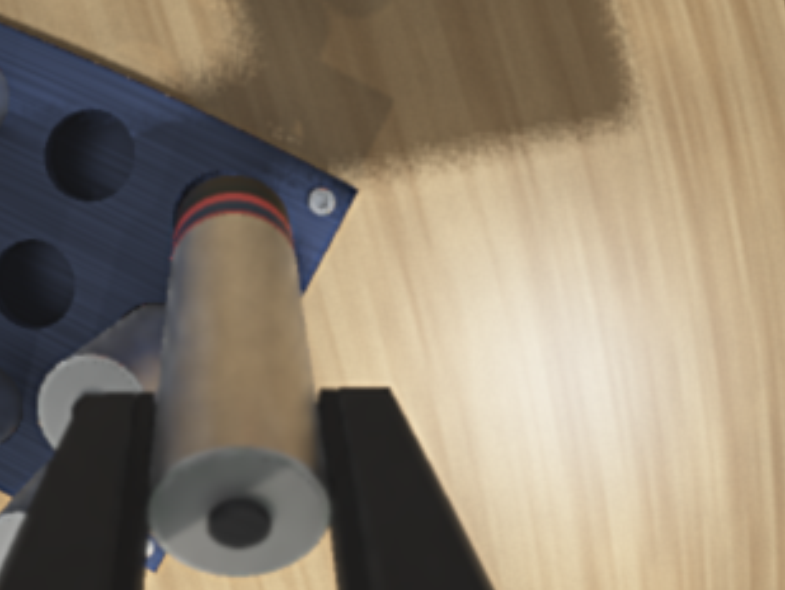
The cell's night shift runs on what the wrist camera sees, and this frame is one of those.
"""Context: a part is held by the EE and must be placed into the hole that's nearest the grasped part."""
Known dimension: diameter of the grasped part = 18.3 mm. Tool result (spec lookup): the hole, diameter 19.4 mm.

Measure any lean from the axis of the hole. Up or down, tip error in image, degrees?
Up 22°
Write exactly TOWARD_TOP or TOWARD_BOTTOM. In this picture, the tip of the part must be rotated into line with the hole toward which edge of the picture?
TOWARD_BOTTOM
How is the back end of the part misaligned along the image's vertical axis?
Tilted down
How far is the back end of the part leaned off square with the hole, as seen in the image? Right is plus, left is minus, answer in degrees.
7°
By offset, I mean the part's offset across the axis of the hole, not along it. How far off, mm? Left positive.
-6.6 mm
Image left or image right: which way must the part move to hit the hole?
Image left
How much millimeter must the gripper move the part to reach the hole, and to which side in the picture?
6.6 mm to the left
